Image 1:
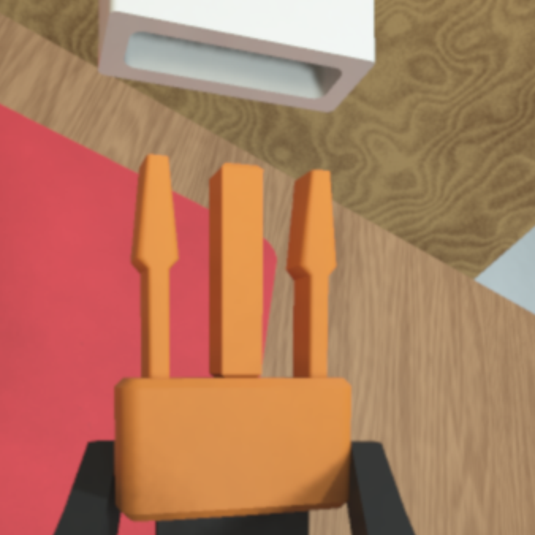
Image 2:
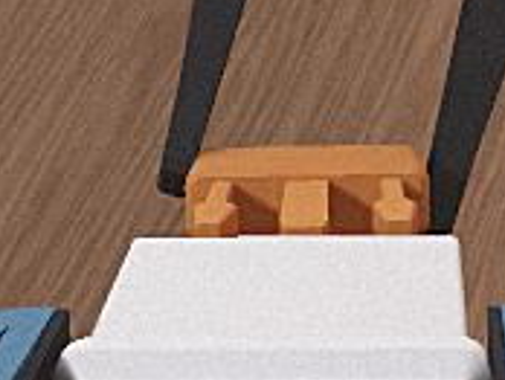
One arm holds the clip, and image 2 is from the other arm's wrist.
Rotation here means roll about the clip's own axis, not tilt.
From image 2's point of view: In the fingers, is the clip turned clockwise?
no

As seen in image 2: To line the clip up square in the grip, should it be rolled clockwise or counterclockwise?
clockwise
